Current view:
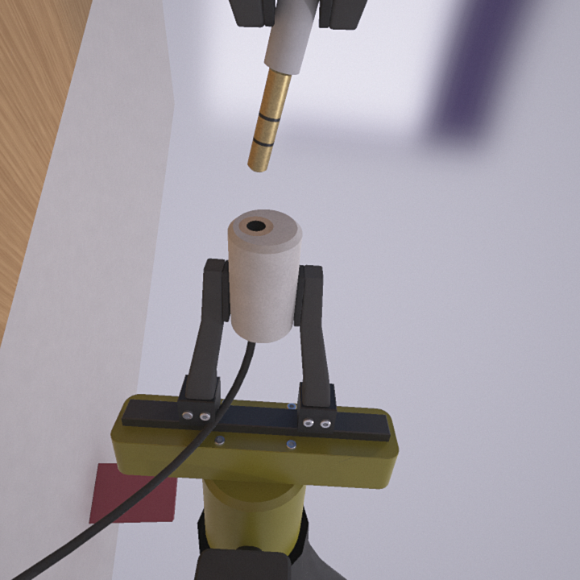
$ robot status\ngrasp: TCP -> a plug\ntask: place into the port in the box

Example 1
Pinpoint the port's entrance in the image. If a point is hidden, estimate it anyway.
[256, 225]

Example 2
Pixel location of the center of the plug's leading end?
[256, 168]

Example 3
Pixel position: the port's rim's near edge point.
[256, 231]

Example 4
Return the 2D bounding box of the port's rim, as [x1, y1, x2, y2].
[246, 220, 265, 231]

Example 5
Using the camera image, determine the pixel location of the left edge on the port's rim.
[246, 225]

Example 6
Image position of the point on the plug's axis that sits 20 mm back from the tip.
[272, 104]

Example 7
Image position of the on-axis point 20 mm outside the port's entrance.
[257, 173]

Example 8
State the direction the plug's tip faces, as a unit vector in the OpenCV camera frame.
[-0.27, 0.72, 0.64]

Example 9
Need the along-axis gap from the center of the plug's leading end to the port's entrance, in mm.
22

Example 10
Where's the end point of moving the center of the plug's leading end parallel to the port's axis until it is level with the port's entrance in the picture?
[255, 228]

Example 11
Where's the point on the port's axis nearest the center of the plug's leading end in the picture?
[257, 166]

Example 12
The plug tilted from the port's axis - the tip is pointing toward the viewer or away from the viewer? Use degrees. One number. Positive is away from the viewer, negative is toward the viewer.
1

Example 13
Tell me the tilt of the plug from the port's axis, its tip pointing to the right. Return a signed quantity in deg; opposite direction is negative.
-12

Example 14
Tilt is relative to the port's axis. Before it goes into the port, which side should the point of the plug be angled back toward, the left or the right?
It should be angled back toward the right.
